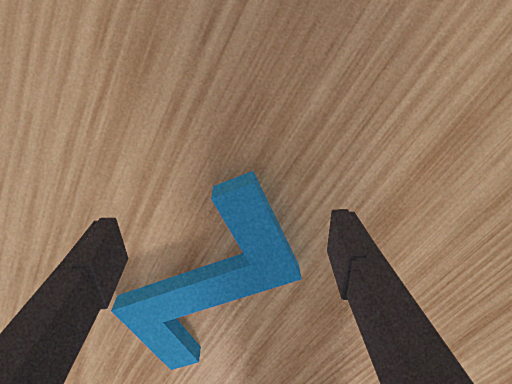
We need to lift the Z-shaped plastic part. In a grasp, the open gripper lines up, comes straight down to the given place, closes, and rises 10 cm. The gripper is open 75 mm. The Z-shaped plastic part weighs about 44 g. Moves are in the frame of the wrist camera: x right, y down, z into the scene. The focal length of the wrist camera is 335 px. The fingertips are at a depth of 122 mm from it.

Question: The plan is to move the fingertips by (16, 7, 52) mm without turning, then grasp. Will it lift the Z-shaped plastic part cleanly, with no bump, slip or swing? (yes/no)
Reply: yes
